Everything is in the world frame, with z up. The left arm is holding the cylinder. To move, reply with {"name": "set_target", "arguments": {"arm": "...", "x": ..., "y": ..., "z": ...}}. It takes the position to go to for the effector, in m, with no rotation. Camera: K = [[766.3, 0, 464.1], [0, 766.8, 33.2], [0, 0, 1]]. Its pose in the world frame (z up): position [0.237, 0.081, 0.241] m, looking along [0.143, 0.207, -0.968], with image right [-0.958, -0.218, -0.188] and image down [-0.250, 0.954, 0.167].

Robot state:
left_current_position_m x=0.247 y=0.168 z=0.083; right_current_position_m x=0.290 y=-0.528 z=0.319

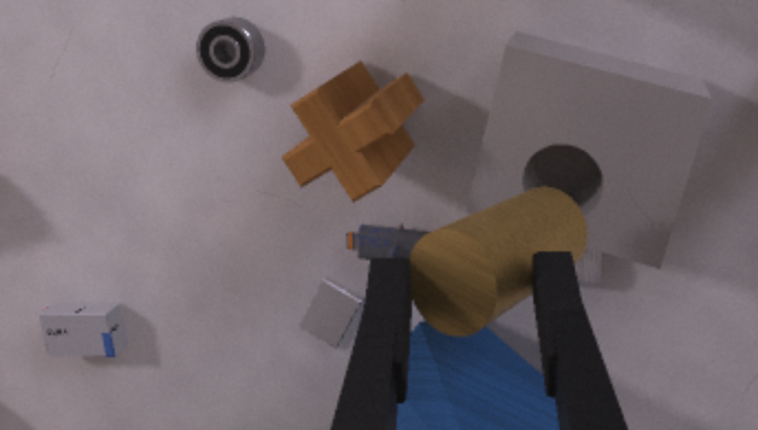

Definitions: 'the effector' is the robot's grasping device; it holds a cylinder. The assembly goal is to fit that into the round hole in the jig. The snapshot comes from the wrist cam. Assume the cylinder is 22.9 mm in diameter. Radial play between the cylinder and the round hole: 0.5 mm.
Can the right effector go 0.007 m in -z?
{"name": "set_target", "arguments": {"arm": "right", "x": 0.290, "y": -0.528, "z": 0.312}}
